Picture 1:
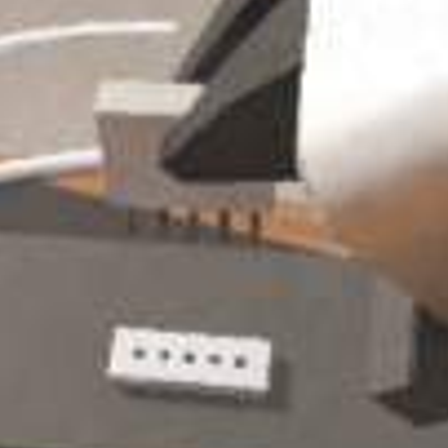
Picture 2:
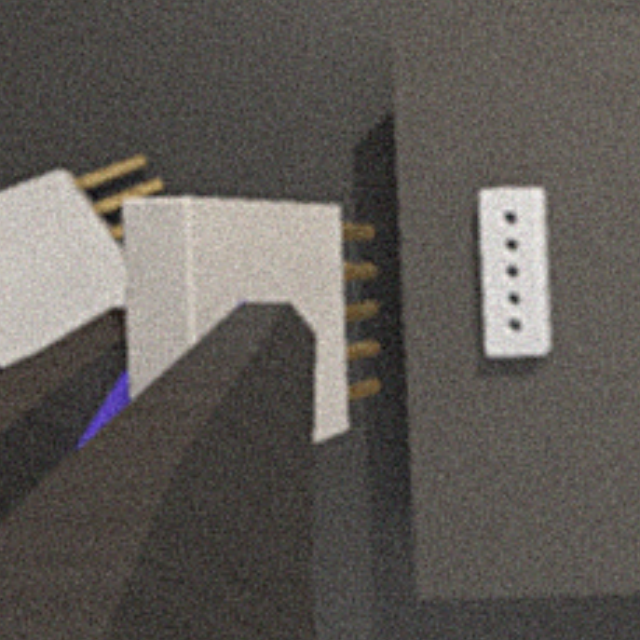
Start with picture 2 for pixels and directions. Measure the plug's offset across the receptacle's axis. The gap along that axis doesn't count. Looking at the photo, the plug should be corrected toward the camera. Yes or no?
Yes

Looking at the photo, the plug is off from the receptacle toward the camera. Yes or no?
No

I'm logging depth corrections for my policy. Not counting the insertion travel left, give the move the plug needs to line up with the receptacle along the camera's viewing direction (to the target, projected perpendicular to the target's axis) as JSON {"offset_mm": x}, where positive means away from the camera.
{"offset_mm": -1}

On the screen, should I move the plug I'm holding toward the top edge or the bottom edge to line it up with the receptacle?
top
